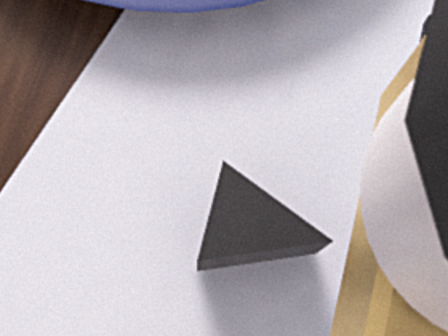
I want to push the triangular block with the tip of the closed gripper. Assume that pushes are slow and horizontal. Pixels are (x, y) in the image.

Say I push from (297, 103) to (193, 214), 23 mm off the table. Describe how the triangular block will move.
It slides, and turns counterclockwise by about 65° (seen from above).
